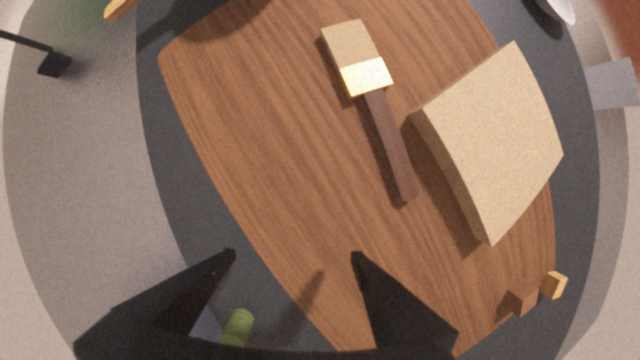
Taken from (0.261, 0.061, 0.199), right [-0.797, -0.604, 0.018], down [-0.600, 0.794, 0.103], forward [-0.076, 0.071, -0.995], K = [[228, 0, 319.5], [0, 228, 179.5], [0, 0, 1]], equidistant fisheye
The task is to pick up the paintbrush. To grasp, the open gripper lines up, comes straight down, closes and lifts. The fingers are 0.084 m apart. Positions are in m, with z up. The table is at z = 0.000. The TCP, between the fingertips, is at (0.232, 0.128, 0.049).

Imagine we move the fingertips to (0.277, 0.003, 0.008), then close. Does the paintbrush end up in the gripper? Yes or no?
Yes
